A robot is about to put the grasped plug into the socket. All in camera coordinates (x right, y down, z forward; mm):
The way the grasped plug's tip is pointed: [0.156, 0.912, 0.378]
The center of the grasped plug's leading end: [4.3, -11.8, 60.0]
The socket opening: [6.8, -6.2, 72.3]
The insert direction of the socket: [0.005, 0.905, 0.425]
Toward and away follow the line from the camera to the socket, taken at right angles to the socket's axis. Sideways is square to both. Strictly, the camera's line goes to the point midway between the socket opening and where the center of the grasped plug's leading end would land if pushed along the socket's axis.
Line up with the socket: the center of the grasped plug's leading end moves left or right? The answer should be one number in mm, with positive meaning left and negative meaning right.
-1.7
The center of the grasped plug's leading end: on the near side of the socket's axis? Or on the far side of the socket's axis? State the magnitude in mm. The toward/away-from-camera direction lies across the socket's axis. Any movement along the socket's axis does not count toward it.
8.9 mm to the near side
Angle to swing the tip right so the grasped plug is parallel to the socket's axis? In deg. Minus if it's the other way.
-9
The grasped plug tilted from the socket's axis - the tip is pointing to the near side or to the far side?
near side
